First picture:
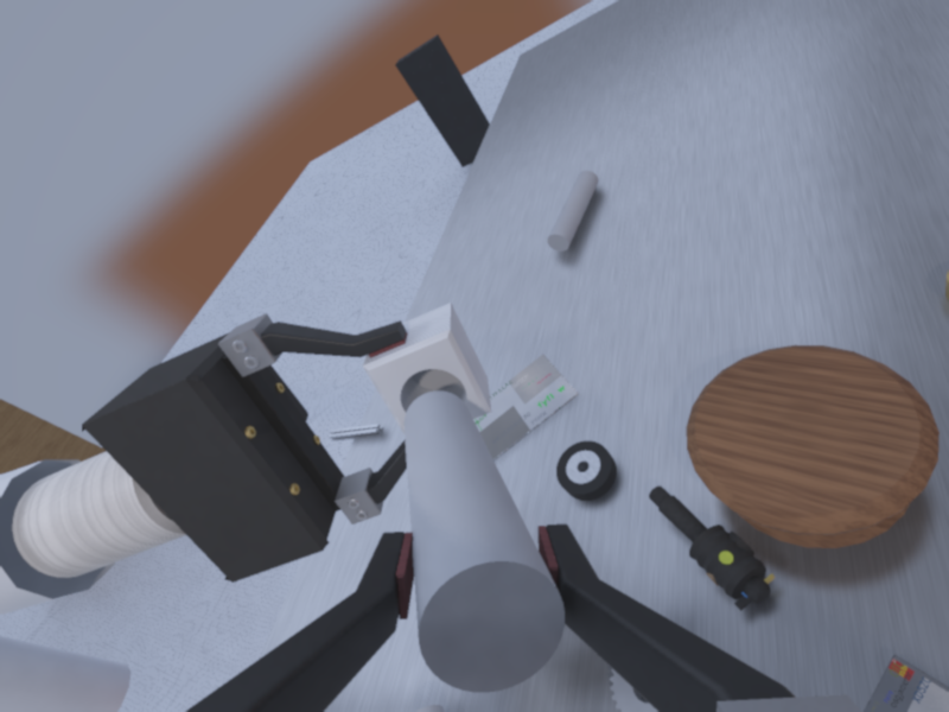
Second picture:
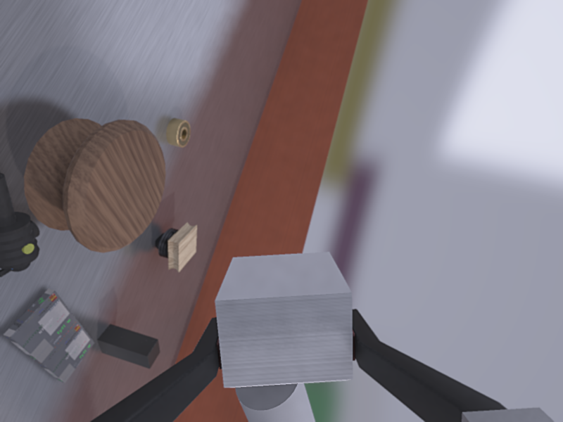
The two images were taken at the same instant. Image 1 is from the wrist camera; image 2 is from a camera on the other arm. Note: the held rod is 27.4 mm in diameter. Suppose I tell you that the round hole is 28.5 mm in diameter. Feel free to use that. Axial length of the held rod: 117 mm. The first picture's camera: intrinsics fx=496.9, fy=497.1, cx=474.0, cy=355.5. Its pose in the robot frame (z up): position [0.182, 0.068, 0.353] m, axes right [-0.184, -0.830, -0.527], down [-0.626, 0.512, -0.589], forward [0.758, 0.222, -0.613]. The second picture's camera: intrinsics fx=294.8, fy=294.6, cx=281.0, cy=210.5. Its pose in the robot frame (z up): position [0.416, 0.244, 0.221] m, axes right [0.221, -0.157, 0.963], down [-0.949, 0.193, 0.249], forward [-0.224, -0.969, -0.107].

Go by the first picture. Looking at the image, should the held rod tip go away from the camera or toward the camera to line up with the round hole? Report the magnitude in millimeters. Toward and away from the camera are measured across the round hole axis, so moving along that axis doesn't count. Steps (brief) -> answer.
The first picture: tip at [437, 423], round hole at [433, 398]
The second picture: tip at [267, 376], round hole at [277, 349]
Let g be the gap along the axis, d the offset away from the first picture's camera, and s the offset to the right in the first picture
s ≈ 2.4 mm
In the first picture it looks 9.9 mm out along the axis: 0.51 g + 0.86 d - 0.01 s = 9.9
In the second picture it looks 9.7 mm out along the axis: 0.81 g + 0.27 d - 0.52 s = 9.7
Solving: g = 12.1 mm, d = 4.4 mm
Answer: Toward, 4.4 mm

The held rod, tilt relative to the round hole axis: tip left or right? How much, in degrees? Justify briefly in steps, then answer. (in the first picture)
Tip at [437, 423]
50 mm back along its center line: [451, 474]
If it were straight, that would be at [432, 510]
The difference has a component of 16.6 px right
At about 3.16 px/mm, that's 16.6 / 3.16 = 5.3 mm
Its rear end leans asin(5.3 / 50) = 6° that way, so its tip points left
Answer: Left, 6°

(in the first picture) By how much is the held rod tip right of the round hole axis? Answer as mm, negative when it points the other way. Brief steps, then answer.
Tip at [437, 423], round hole at [433, 398]
Gap along the axis ≈ 12.1 mm
Pushed straight in, it lands at [438, 407]
Its miss has a component of 5.6 px right
Scale that way ≈ 2.33 px/mm
Offset = 5.6 / 2.33 = 2.4 mm
Answer: +2.4

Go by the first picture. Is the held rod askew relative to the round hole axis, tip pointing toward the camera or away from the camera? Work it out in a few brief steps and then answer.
Tip at [437, 423]
50 mm back along its center line: [451, 474]
If it were straight, that would be at [432, 510]
The difference has a component of 32.3 px toward the camera
At about 2.46 px/mm, that's 32.3 / 2.46 = 13.1 mm
Its rear end leans asin(13.1 / 50) = 15° that way, so its tip points away from the camera
Answer: Away

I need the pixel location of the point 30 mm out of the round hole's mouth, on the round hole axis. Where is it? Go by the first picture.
[430, 439]

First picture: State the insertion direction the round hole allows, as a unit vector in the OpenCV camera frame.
[-0.03, -0.44, 0.90]

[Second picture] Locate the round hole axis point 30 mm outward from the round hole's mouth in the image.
[281, 412]

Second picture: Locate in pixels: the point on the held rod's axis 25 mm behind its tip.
[280, 413]

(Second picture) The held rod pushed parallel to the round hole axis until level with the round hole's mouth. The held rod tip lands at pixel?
[265, 350]
